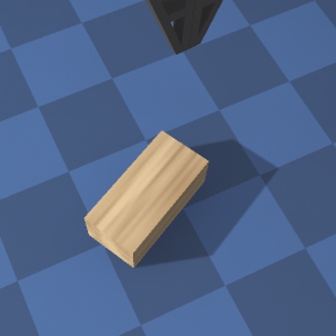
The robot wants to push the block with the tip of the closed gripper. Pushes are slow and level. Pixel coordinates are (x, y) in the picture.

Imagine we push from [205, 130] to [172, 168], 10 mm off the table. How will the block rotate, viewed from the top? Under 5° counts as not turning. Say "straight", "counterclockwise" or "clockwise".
straight
